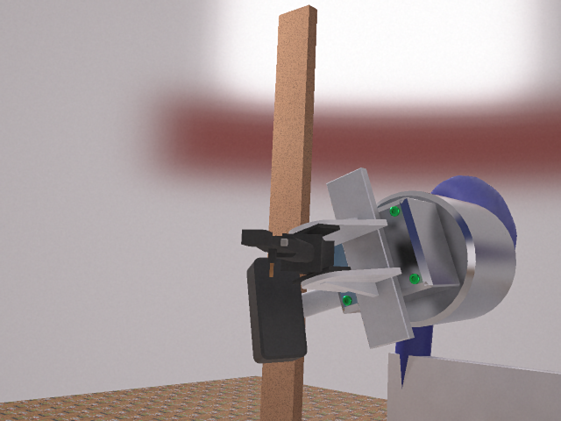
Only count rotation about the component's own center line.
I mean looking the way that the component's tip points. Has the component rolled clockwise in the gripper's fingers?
No
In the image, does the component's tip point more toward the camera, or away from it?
Toward
